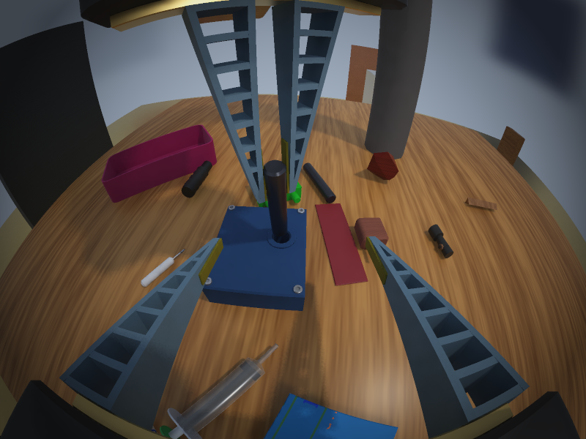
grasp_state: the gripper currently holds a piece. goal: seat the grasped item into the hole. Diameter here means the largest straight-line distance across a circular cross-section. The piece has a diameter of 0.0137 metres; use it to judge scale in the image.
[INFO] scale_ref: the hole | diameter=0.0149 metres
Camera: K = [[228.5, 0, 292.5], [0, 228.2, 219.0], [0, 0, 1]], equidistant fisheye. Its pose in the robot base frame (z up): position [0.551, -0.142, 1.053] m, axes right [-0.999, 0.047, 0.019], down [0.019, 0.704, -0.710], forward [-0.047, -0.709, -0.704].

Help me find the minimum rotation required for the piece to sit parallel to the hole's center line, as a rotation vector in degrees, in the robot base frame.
[15, -1, 0]

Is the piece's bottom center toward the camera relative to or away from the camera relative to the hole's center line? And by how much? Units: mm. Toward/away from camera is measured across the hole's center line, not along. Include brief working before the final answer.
Bottom at (279, 230), hole at (281, 236)
Gap along the axis ≈ 3.9 mm
Pushed straight in, it lands at (279, 233)
Its miss has a component of 3.0 px away from the camera
Scale that way ≈ 0.85 px/mm
Offset = 3.0 / 0.85 = 3.5 mm
Answer: 3.5 mm away

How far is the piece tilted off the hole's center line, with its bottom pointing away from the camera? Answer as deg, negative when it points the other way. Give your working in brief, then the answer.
If it were straight, the piece would be seen about 43° from end-on
It's seen about 28° from end-on
Its back end leans 43 - 28 = 15° toward the camera, so its bottom points away from the camera
Answer: 15

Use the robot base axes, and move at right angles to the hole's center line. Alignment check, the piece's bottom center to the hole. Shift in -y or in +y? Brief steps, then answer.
Move right ≈ 1.3 mm, along [-1.00, -0.01, 0.00]
Move away from the camera ≈ -3.6 mm, along [0.01, -1.00, 0.00]
y: 1.3 × -0.01 + -3.6 × -1.0 = 3.6 mm
Answer: +y

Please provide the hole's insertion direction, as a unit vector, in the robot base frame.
[0.00, 0.00, -1.00]

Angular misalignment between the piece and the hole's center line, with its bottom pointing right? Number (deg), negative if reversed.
1
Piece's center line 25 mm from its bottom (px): (278, 215)
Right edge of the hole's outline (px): (289, 235)
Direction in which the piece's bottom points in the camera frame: [-0.01, 0.51, 0.86]
